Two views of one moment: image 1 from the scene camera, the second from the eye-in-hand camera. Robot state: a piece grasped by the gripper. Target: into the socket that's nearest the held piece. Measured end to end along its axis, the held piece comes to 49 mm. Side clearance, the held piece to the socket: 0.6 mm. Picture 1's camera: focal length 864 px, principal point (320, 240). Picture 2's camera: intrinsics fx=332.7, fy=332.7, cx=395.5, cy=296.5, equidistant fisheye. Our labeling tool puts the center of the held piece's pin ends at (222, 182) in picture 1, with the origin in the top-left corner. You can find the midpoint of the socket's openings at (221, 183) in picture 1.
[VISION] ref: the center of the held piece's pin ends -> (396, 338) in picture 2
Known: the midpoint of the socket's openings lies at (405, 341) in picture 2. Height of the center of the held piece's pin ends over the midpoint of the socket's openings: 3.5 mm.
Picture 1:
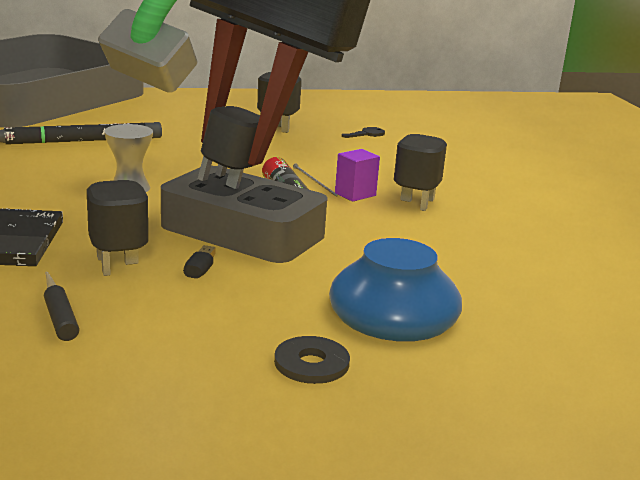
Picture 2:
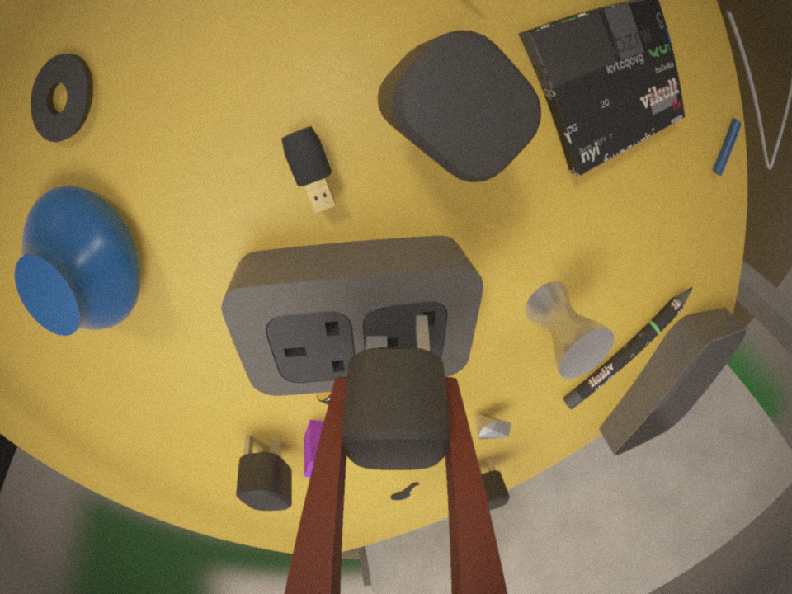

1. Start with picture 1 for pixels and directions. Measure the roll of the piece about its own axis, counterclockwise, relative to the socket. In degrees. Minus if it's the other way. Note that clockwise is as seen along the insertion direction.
1
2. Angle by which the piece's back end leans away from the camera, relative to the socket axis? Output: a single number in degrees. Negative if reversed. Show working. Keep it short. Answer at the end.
Tip at (222, 182)
30 mm back along its center line: (233, 141)
If it were straight, that would be at (223, 140)
The difference has a component of 0.4 px farther from the camera
At about 0.47 px/mm, that's 0.4 / 0.47 = 0.9 mm
Its back end leans asin(0.9 / 30) = 2° that way, so its tip points closer to the camera
Answer: 2
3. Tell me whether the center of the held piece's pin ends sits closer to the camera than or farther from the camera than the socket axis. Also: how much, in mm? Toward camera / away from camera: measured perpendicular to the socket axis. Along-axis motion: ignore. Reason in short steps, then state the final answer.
Picture 1: tip at (222, 182), socket at (221, 183)
Picture 2: tip at (396, 338), socket at (405, 341)
Let g be the gap along the axis, d the offset away from picture 1's camera, and s the offset to the right in picture 1
s ≈ 0.7 mm
In picture 1 it looks 0.7 mm out along the axis: 0.94 g + 0.35 d = 0.7
In picture 2 it looks -2.1 mm out along the axis: 0.71 g + 0.66 d + 0.26 s = -2.1
Solving: g = 3.4 mm, d = -7.1 mm
Answer: 7.1 mm closer
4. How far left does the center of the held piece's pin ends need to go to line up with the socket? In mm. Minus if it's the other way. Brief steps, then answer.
Tip at (222, 182), socket at (221, 183)
Gap along the axis ≈ 3.5 mm
Pushed straight in, it lands at (222, 187)
Its miss has a component of 1.0 px right
Scale that way ≈ 1.48 px/mm
Offset = 1.0 / 1.48 = 0.7 mm
Answer: 0.7
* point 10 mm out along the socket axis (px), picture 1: (222, 170)
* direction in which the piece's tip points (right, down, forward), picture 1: [-0.28, 0.89, 0.34]
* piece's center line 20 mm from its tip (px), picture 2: (396, 381)
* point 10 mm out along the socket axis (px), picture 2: (410, 358)
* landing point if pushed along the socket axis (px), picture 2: (394, 332)
